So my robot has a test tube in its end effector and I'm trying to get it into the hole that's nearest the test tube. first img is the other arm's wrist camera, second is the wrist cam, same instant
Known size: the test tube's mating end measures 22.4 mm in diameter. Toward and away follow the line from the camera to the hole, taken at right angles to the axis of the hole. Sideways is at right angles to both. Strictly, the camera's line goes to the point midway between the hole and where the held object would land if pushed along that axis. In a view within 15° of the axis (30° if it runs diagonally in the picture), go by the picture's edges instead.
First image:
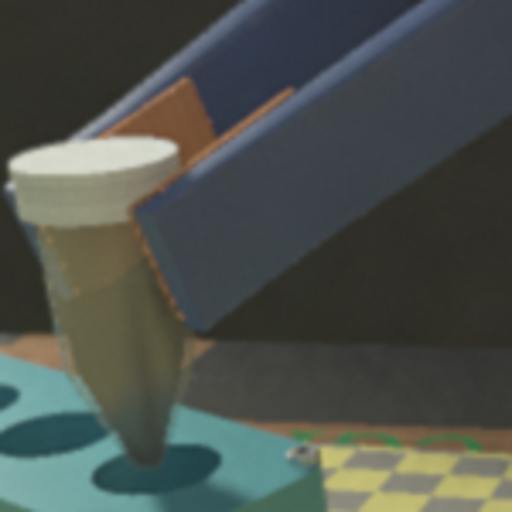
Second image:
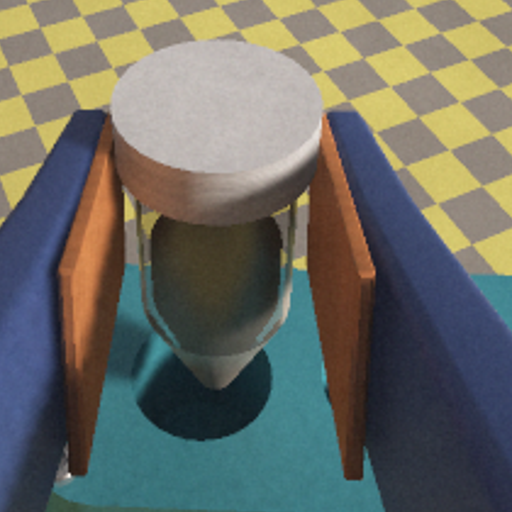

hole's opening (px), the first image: x=157, y=468
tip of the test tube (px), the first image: x=148, y=465
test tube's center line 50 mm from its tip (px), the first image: x=102, y=198
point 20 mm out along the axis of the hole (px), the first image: x=139, y=365
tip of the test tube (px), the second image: x=215, y=374
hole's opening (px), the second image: x=201, y=374
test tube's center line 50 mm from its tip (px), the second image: x=216, y=144
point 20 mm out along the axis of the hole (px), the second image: x=200, y=294
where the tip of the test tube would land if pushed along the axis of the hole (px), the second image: x=215, y=374
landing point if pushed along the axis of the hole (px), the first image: x=148, y=465

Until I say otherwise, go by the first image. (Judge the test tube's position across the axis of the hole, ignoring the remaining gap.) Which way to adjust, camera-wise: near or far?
Near.

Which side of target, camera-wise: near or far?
Far.

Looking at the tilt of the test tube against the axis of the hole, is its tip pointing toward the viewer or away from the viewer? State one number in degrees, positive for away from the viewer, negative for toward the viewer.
0
